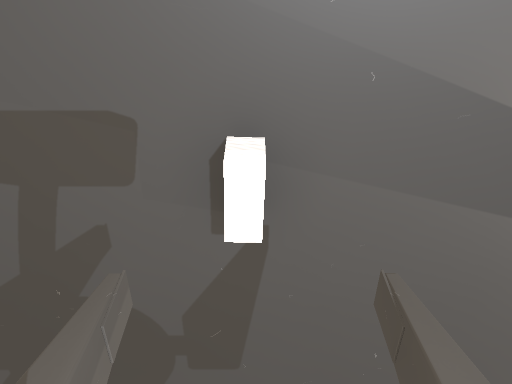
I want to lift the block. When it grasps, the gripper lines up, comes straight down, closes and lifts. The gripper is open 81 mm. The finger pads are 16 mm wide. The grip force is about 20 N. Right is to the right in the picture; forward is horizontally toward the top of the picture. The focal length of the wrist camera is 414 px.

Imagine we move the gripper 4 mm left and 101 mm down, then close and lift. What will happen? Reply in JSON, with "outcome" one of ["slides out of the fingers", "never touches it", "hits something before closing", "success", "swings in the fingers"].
{"outcome": "success"}

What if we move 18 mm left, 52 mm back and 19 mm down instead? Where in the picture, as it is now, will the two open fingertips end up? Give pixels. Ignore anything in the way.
[118, 345] and [306, 345]

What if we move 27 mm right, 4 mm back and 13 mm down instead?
[215, 268] and [440, 268]

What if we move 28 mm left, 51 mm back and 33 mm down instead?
[104, 318] and [281, 317]

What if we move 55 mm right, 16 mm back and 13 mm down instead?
[292, 293] and [508, 293]

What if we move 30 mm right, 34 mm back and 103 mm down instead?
[235, 203] and [374, 203]

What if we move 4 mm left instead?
[116, 287] and [363, 287]

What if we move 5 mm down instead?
[133, 277] and [373, 277]

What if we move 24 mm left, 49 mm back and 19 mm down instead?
[103, 340] and [292, 340]
